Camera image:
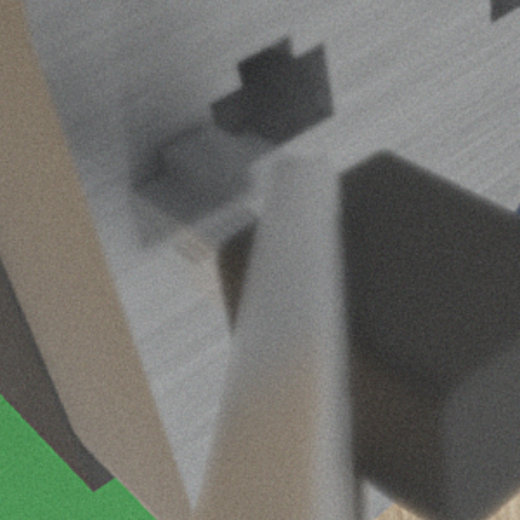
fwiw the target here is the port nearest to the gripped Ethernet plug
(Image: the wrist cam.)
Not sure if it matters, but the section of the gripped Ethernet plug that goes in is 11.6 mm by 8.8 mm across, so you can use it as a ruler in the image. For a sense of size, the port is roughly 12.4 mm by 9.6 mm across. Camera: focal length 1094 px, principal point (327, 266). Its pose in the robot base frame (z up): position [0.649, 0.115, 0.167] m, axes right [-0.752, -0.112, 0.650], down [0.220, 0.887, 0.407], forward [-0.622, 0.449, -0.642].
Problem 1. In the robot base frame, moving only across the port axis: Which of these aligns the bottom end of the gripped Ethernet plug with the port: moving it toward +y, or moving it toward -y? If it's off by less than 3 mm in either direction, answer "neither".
-y

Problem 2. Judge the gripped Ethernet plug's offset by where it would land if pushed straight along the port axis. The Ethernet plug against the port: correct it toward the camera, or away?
away

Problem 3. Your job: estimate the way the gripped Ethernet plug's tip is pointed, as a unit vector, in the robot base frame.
[0.00, 0.00, -1.00]

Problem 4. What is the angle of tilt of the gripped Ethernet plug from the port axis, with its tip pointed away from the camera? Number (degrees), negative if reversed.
0

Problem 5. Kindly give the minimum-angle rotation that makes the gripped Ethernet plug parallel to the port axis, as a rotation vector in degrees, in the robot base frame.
[0, 0, 0]

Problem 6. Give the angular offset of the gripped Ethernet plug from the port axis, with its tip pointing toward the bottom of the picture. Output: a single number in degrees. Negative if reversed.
0

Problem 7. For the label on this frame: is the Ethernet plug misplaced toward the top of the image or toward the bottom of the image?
Bottom

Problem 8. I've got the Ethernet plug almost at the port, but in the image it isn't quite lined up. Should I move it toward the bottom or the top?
top

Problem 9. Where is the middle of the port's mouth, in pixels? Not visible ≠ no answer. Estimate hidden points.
(275, 109)

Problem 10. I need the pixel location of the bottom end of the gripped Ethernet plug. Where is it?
(198, 192)

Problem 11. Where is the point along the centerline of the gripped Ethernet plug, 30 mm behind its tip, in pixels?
(460, 359)

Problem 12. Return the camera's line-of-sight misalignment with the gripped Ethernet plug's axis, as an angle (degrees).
42°

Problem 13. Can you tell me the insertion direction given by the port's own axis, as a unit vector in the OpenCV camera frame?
[-0.65, -0.41, 0.64]

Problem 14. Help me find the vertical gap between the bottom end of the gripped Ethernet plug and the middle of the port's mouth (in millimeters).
0.2 mm

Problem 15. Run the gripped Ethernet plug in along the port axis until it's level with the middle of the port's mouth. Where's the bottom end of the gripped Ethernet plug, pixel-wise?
(197, 192)

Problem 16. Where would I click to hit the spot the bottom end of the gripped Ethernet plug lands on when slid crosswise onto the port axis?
(276, 110)
